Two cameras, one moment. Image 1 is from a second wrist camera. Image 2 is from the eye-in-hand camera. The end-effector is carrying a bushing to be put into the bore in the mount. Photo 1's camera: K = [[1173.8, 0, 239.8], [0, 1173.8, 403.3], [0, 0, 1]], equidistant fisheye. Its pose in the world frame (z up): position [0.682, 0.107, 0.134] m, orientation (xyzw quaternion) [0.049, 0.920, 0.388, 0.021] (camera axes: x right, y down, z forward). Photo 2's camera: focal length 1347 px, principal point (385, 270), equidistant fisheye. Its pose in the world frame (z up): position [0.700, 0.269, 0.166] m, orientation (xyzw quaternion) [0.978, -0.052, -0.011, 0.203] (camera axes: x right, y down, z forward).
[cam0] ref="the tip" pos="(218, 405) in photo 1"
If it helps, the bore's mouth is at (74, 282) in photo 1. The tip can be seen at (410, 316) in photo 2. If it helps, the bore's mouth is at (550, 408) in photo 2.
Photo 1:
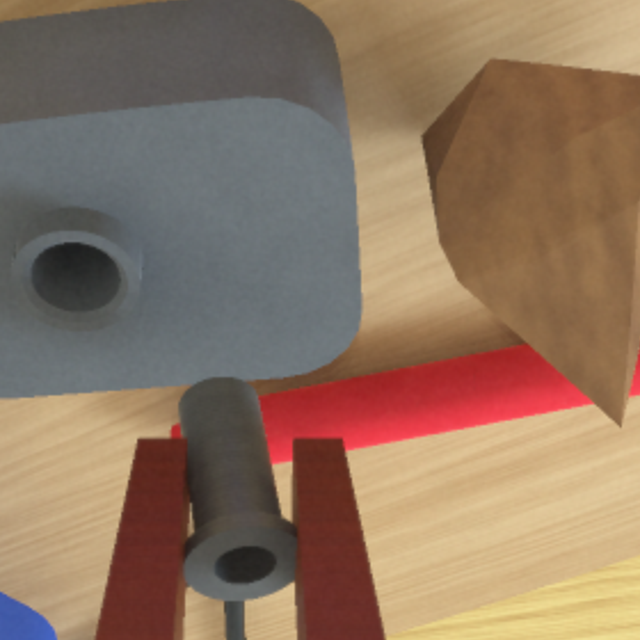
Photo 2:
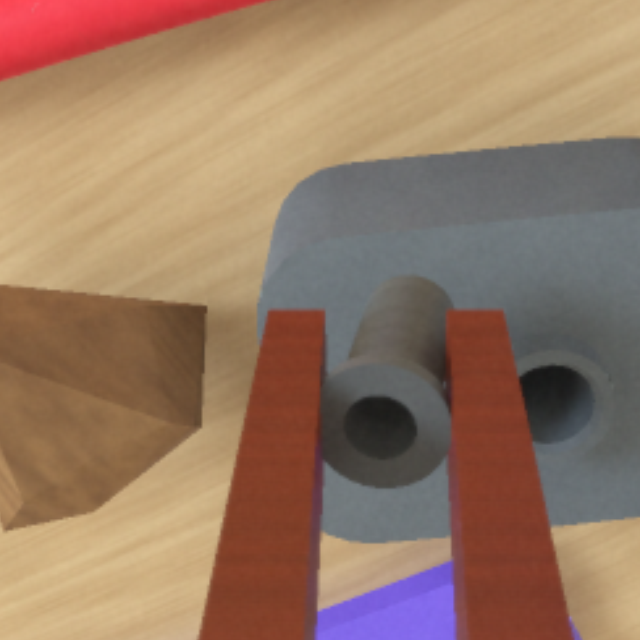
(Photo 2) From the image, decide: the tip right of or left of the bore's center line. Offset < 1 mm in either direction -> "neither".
left

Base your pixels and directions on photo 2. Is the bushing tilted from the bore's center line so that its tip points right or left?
right

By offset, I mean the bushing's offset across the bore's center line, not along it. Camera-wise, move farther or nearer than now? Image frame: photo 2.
Farther

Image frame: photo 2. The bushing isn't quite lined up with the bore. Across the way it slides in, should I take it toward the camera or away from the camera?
away

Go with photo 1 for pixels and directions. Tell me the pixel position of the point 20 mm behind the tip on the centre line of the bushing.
(240, 536)

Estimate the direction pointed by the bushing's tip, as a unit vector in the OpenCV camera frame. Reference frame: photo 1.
[-0.13, -0.71, 0.69]

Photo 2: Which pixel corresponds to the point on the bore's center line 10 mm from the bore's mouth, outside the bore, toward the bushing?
(560, 452)

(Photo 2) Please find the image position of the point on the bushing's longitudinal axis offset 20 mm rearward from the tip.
(385, 407)

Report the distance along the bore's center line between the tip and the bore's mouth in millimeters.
5.7 mm

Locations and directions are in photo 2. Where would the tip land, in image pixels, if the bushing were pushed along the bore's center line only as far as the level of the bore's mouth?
(409, 294)

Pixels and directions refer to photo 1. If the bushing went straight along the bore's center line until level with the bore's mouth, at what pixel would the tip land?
(219, 373)

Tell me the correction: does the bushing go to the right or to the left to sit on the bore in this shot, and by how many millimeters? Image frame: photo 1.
To the left, 18.1 millimeters

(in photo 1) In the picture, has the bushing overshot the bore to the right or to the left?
It has overshot to the right.
